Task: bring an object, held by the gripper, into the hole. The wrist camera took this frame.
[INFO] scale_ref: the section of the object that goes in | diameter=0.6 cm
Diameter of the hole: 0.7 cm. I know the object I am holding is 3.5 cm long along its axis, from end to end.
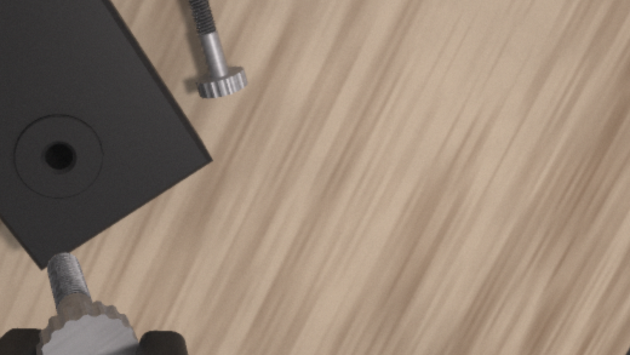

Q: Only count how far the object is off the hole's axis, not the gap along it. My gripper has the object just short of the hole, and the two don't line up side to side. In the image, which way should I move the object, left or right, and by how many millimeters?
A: Left, 2 mm

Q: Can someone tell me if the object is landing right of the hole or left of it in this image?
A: It's landing right of it.

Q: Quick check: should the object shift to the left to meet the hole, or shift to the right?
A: It should shift to the left.

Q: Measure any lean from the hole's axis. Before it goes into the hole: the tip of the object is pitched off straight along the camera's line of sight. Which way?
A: Away from the lens

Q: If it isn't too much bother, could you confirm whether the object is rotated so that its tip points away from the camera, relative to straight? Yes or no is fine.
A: Yes

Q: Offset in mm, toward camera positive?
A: -1 mm

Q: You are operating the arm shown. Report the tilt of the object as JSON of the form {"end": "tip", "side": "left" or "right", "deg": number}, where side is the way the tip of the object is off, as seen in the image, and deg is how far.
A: {"end": "tip", "side": "left", "deg": 7}

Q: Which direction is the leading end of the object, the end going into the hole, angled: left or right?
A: left
